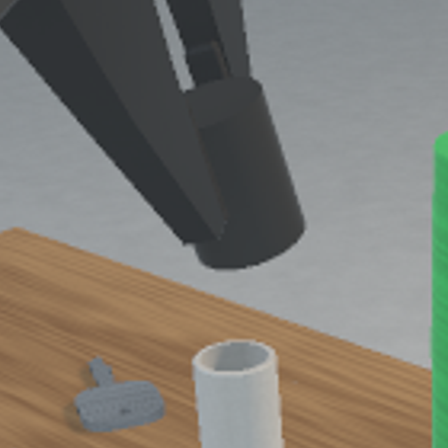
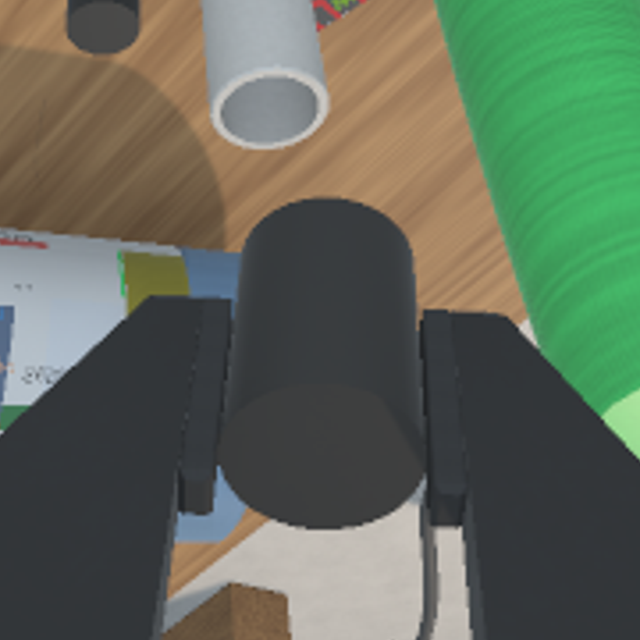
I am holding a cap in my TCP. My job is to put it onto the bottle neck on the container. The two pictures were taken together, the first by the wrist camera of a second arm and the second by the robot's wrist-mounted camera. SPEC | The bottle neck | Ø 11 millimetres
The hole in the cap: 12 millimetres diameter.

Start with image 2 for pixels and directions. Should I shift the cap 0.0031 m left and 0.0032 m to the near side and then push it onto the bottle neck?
No. Swing the cap's rear end 7° right and 13° to the far side, pivoting on its leading end. Then make that move, and guide it straight on.
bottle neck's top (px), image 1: [234, 356]
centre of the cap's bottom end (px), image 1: [251, 241]
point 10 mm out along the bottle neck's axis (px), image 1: [227, 285]
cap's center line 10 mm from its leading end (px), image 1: [227, 172]
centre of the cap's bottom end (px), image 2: [327, 263]
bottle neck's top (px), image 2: [270, 110]
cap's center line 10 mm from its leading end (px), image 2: [324, 356]
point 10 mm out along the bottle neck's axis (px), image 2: [281, 199]
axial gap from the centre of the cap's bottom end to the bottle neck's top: 0.0147 m
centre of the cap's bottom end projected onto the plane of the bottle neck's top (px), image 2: [306, 128]
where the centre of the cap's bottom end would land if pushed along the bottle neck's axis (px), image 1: [260, 346]

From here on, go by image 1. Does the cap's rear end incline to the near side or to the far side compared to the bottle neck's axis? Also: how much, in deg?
6° to the near side

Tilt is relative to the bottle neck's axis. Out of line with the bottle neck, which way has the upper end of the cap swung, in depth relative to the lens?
Toward the lens
